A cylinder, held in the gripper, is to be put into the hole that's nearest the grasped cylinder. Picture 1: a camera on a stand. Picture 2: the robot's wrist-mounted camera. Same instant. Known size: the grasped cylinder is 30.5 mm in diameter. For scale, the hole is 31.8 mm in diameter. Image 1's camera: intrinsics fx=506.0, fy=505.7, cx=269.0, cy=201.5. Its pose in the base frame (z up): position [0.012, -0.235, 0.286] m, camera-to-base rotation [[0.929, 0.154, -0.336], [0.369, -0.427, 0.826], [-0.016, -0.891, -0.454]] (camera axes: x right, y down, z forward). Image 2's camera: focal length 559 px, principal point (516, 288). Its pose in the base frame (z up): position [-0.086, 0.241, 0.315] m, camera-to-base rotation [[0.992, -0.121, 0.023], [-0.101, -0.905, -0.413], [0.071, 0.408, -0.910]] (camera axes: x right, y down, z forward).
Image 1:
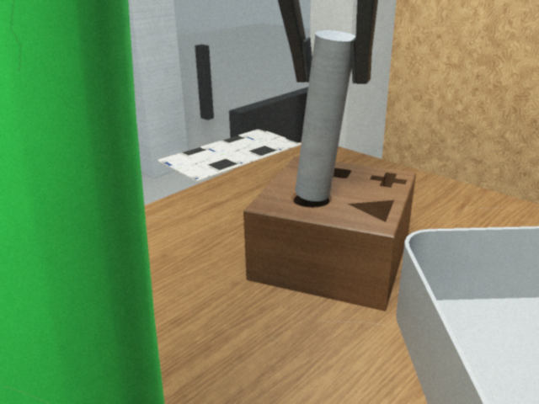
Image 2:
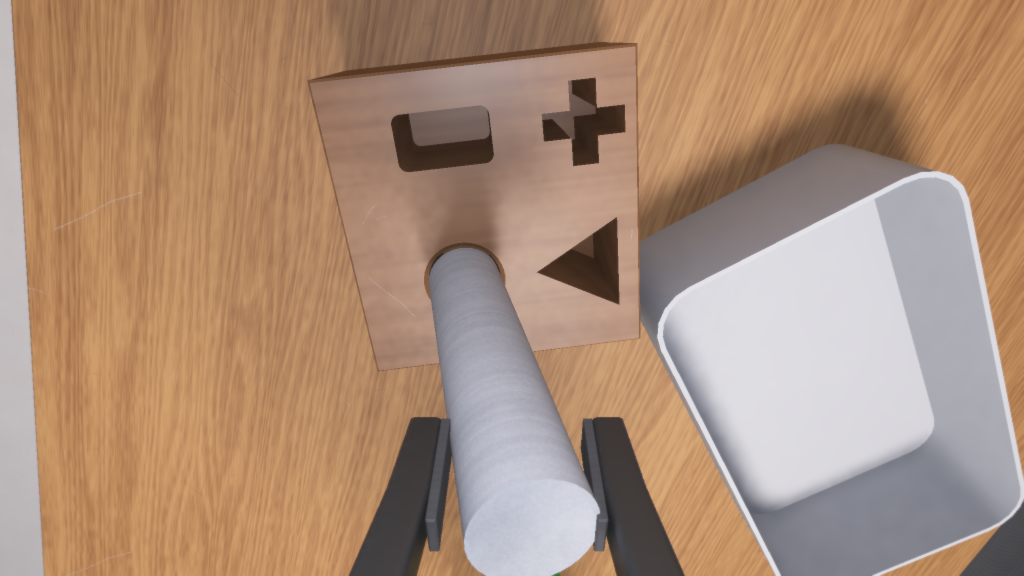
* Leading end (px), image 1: (312, 191)
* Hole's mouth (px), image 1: (311, 198)
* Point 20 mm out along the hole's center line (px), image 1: (311, 177)
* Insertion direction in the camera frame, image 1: [0.02, 0.89, 0.45]
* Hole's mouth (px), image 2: (465, 281)
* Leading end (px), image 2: (464, 281)
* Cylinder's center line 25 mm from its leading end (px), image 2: (471, 307)
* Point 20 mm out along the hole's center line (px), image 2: (464, 300)
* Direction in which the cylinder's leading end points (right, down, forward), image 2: [-0.20, -0.42, 0.88]
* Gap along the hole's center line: 5.1 mm
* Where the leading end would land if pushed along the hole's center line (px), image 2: (464, 276)
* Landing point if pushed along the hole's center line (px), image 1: (312, 197)
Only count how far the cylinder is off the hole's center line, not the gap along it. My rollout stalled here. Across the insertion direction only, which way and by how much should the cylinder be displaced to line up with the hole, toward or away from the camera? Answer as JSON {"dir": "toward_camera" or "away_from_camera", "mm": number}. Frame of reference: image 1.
{"dir": "toward_camera", "mm": 2.1}
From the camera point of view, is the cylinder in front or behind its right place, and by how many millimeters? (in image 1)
Behind, 2.1 mm
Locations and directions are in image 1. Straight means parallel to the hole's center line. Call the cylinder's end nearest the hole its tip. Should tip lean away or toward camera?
toward
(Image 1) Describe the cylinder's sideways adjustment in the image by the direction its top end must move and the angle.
Left, 6°
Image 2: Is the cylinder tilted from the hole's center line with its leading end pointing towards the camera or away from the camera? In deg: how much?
1° towards
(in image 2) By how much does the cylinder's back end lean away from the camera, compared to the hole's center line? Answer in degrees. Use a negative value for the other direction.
1
